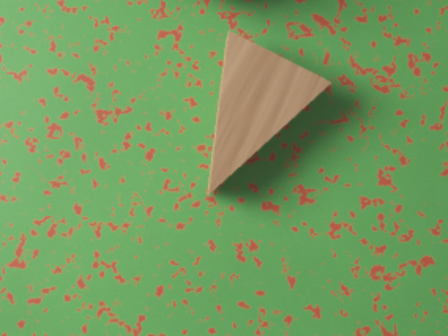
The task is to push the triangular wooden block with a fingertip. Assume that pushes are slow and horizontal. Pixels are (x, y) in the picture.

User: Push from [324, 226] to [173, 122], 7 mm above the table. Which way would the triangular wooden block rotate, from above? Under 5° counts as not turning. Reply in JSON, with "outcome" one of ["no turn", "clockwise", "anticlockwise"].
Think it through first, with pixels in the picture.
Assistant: In the picture, it goes mostly left.
The center of mass is at [254, 105].
The push's line passes below the center of mass.
Pushing left, below the center of mass, turns it clockwise.
Answer: {"outcome": "clockwise"}
